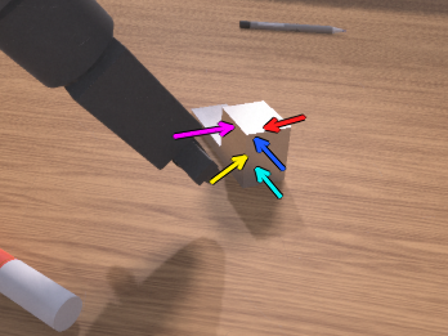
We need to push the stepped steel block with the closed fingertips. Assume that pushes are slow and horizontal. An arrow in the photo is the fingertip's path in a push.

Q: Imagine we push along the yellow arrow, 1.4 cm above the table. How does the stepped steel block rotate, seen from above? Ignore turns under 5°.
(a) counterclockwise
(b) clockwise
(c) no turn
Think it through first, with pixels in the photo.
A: The push goes from (212, 181) to (245, 157).
In the photo, it goes mostly right.
The center of mass is at (244, 139).
The push's line passes below the center of mass.
Pushing right, below the center of mass, turns it counterclockwise.
Answer: a
